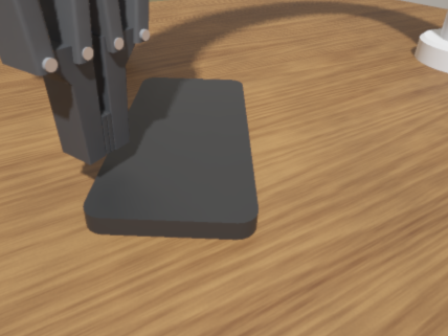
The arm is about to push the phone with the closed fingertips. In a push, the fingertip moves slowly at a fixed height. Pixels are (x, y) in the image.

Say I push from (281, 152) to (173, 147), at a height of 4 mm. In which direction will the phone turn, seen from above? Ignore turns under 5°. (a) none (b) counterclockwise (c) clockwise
c
